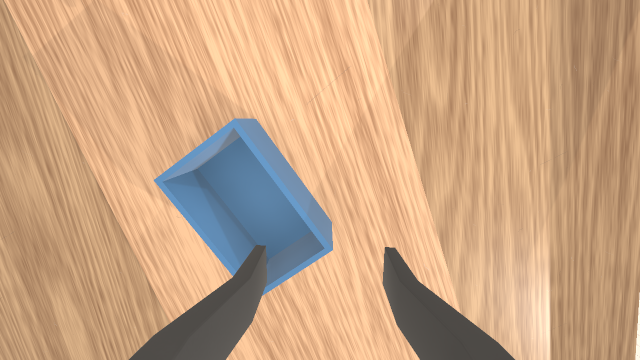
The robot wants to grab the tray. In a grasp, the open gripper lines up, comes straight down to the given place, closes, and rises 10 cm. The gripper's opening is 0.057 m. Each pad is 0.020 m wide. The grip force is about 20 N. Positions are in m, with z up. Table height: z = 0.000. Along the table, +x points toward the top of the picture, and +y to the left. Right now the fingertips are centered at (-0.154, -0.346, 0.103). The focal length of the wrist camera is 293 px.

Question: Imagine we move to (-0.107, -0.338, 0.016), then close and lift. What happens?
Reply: A finger hits the tray on the way in.

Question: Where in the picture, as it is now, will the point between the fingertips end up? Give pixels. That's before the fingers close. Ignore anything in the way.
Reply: (314, 150)

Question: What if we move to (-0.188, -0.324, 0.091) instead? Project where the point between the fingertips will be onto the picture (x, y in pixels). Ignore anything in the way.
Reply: (284, 311)

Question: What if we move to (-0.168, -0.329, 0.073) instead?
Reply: (296, 261)

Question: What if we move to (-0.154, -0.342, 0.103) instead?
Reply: (316, 265)
